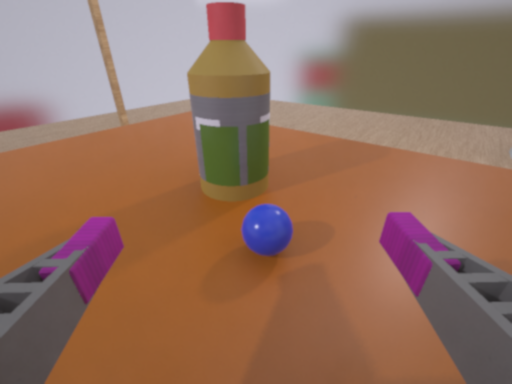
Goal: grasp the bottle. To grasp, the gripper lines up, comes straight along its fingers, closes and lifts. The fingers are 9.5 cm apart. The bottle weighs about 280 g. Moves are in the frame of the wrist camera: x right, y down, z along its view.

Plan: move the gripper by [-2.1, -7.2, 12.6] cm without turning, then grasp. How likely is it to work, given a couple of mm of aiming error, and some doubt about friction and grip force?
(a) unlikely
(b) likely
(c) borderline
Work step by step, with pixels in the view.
Open fingertips: [174, 124] and [285, 123]
Their height above the table: 6.0 cm
Way in: clear.
The fingers overlap it by 2.9 cm from their tips.
Width at the pads: 6.4 cm
Once gripped, the pads press on it about 10° from head-on.
Weight: about 280 g
Center of mass: [232, 124]
The pads can hold that.
Answer: b
